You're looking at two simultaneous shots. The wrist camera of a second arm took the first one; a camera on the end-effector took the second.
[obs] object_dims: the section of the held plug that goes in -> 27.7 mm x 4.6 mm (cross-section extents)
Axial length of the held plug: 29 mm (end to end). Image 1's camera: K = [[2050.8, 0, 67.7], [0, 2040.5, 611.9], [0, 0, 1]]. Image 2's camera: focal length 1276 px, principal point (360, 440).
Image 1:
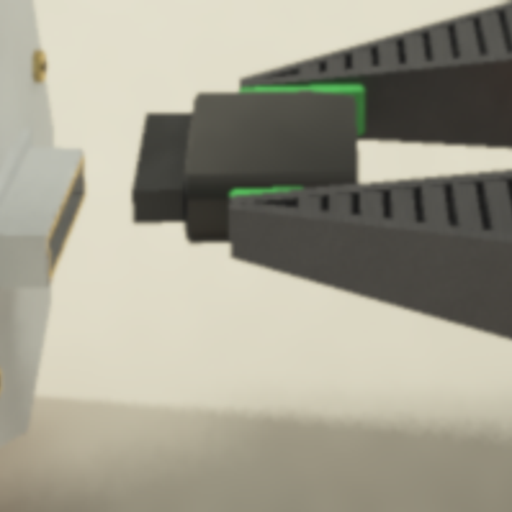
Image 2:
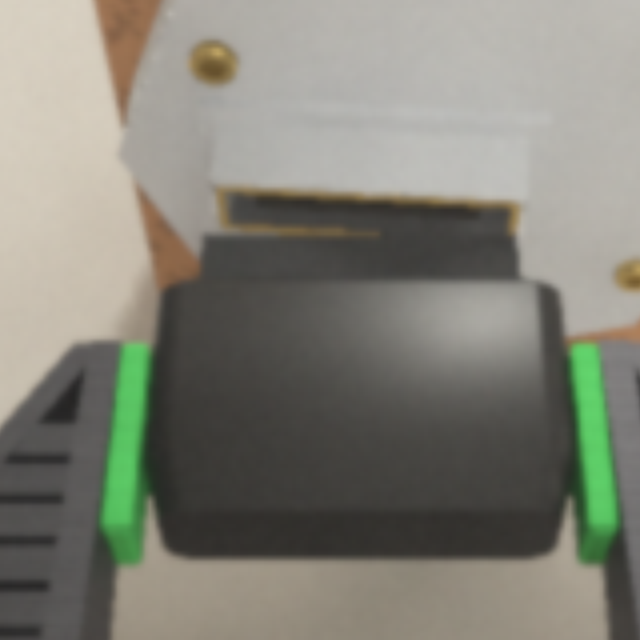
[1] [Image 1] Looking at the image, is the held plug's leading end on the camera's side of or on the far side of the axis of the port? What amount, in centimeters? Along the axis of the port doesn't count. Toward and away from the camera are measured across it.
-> camera's side, 0.3 cm
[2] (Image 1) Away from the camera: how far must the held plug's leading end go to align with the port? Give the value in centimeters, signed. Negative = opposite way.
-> +0.3
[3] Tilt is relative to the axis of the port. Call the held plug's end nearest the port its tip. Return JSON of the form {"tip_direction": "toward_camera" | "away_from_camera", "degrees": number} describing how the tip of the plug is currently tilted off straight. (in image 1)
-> {"tip_direction": "toward_camera", "degrees": 4}
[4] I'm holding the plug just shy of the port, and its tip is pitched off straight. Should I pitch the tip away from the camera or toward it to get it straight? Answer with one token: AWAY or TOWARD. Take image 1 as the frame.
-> AWAY
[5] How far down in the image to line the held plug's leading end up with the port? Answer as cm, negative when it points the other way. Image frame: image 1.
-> +0.7
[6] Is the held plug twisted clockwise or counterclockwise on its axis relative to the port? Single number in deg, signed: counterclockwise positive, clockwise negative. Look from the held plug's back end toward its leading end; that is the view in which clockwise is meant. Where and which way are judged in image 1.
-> 0
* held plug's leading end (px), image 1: (139, 166)
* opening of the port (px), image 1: (67, 215)
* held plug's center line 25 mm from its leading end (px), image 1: (327, 162)
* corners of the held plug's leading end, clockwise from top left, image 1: (145, 113), (146, 144), (132, 223), (131, 190)
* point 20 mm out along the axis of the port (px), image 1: (213, 218)
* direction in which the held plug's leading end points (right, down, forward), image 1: [-0.99, -0.01, 0.11]
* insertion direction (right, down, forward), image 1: [-0.98, -0.05, 0.17]
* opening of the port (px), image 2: (367, 215)
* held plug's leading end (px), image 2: (359, 248)
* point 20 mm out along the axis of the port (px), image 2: (352, 385)
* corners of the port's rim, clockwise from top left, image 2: (224, 191), (512, 207), (507, 239), (228, 224)
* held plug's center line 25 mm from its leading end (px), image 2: (359, 493)
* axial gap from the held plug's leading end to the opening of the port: 1.0 cm
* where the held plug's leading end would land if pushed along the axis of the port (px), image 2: (367, 164)
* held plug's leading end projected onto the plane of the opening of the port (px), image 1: (64, 165)
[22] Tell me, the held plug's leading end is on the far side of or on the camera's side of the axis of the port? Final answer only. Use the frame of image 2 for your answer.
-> camera's side
